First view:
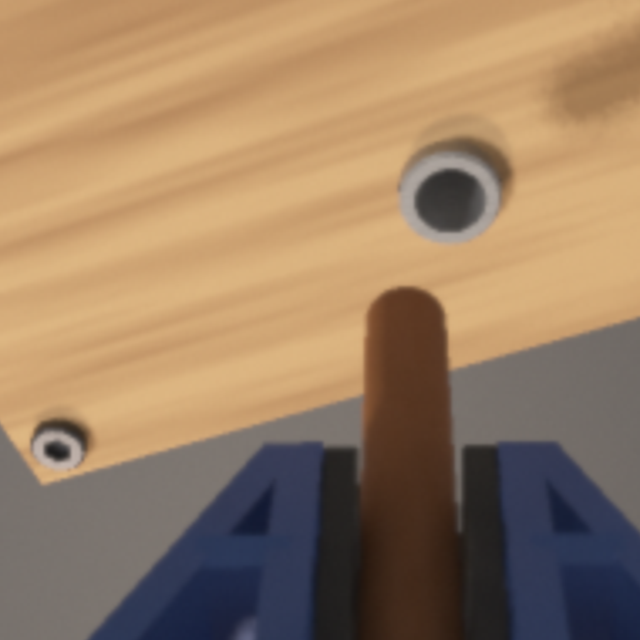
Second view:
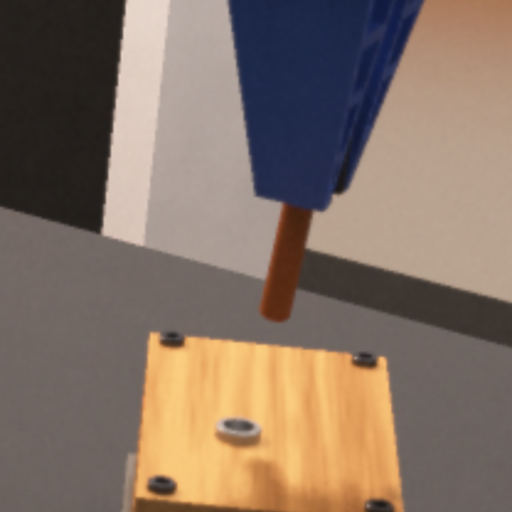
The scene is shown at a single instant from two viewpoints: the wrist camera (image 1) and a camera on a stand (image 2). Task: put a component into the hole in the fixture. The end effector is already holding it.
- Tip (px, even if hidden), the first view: (405, 319)
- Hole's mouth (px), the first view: (450, 201)
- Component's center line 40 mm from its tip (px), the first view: (410, 610)
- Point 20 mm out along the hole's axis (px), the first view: (455, 313)
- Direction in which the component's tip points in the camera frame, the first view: [-0.01, -0.65, 0.76]
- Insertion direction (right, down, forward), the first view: [0.00, -0.72, 0.69]
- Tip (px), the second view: (274, 316)
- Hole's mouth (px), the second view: (239, 425)
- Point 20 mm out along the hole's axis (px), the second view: (248, 345)
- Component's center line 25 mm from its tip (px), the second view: (296, 216)
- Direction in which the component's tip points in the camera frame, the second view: [-0.19, 0.91, 0.36]
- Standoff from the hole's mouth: 26.4 mm
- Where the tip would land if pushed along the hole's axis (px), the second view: (260, 422)
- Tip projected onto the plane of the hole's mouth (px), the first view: (405, 168)

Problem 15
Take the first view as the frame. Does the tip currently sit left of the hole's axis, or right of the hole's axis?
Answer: Left

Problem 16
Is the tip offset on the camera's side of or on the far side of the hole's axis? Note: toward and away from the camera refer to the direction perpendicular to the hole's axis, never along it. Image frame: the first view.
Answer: Camera's side

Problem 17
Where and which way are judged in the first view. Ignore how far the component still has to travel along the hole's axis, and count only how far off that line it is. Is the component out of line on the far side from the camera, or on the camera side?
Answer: On the camera side, 3.9 mm.

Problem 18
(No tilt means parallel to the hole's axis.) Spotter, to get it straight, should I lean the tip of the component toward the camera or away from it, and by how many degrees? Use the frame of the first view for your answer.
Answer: Toward the camera, 5°

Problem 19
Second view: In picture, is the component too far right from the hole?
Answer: Yes

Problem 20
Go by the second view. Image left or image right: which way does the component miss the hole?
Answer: Image right
